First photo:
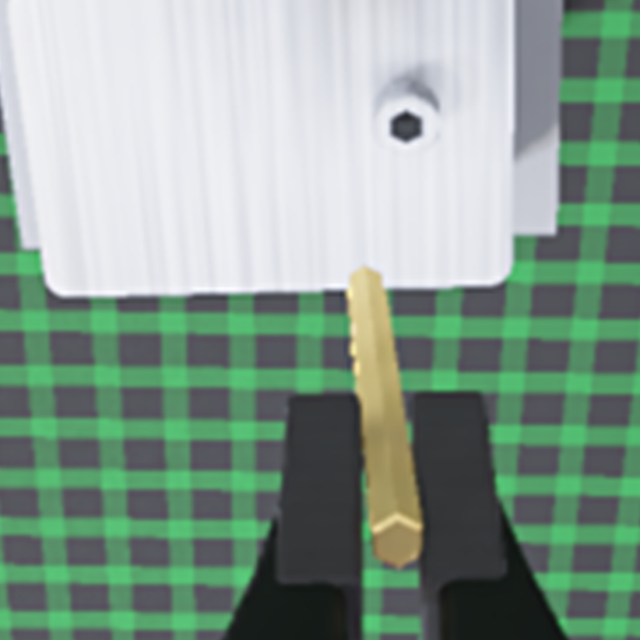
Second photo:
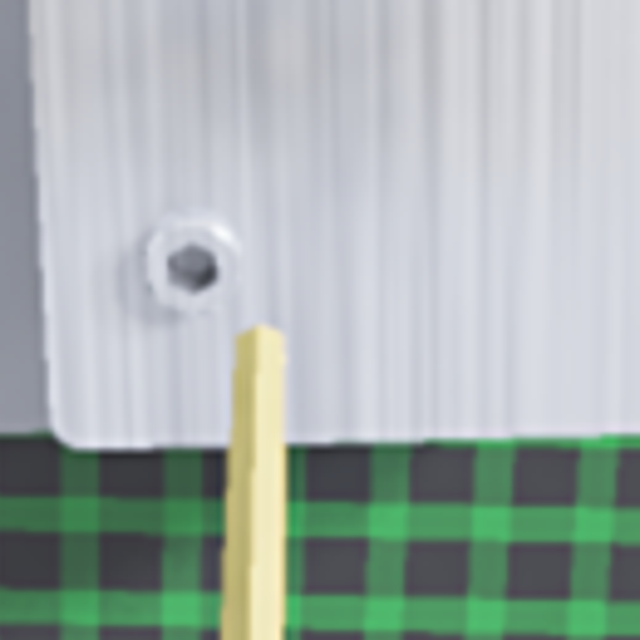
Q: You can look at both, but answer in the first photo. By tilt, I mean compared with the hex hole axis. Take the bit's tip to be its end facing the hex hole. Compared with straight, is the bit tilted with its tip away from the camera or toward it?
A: It's tilted with its tip away from the camera.

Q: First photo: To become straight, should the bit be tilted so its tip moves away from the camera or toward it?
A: It should be tilted so its tip moves toward the camera.

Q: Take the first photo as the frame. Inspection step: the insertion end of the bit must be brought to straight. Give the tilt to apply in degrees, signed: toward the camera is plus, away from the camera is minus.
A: 16.4°

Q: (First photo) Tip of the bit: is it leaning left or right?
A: Left.

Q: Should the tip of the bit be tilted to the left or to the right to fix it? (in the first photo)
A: The tip should be tilted to the right.

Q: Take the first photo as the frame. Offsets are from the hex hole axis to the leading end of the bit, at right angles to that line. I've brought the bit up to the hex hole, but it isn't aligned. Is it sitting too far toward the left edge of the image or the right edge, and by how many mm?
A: The left edge, 5.7 mm

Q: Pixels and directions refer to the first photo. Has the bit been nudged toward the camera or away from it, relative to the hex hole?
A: Away from it

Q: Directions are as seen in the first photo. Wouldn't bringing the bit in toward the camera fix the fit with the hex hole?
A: Yes
